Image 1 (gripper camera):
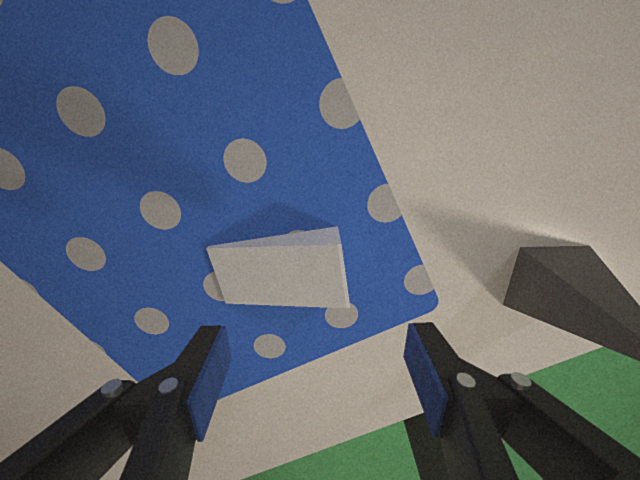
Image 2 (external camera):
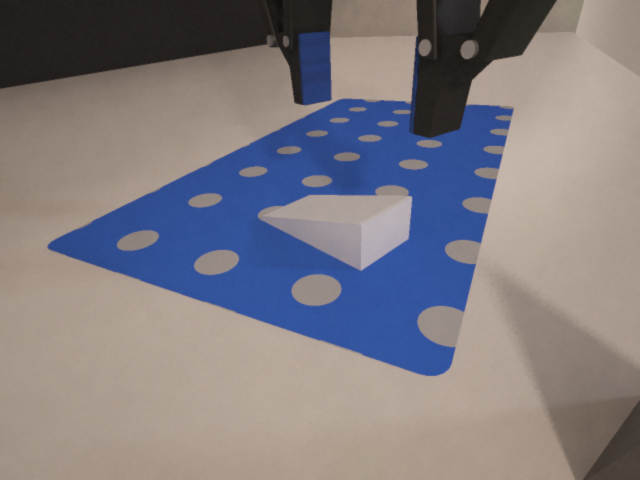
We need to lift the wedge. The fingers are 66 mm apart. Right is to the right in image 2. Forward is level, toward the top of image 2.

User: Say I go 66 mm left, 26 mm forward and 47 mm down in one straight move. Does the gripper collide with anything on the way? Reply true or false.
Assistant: false
